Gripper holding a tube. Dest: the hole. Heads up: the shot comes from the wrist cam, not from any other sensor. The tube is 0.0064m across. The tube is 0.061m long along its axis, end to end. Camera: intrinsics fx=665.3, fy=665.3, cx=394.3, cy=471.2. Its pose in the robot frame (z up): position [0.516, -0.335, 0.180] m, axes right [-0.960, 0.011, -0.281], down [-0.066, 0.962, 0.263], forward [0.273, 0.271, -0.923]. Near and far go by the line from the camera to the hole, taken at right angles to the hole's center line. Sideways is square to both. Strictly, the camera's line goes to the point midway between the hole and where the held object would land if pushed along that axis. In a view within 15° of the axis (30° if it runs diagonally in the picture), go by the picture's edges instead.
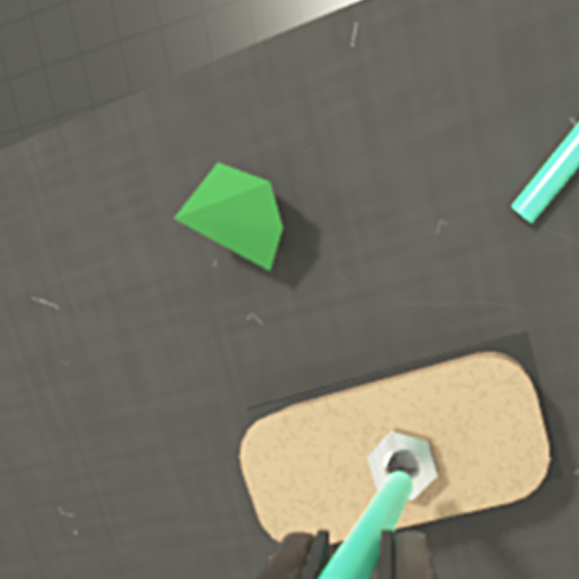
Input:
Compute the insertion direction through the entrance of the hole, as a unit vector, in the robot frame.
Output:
[0.13, 0.04, -0.99]
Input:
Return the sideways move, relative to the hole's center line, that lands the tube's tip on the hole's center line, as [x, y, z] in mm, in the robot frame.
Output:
[1.6, -1.0, 0.2]
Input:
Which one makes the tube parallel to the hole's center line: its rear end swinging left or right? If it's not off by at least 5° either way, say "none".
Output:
none
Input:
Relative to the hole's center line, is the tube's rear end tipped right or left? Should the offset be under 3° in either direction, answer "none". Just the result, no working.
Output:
none
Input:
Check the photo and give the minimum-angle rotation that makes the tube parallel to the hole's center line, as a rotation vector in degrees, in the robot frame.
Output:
[0, 0, 0]
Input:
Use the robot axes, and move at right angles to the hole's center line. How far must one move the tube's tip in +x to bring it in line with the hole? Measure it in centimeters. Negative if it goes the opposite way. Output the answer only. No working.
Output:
0.2
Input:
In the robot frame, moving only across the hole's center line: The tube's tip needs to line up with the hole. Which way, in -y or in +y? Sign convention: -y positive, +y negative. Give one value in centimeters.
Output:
0.1
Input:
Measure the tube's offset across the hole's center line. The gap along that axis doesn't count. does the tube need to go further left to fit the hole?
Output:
yes
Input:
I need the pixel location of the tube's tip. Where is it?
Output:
[399, 486]
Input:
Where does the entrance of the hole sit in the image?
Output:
[402, 466]
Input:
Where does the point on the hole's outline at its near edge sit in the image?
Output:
[410, 453]
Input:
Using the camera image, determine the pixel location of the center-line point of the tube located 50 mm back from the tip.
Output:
[349, 571]
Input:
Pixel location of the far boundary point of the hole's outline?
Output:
[394, 479]
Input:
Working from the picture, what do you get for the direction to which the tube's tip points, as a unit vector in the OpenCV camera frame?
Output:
[0.16, -0.23, 0.96]
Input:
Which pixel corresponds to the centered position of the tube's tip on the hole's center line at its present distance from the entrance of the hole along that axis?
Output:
[392, 481]
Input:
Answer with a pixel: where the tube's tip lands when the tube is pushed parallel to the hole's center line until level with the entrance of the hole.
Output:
[408, 470]
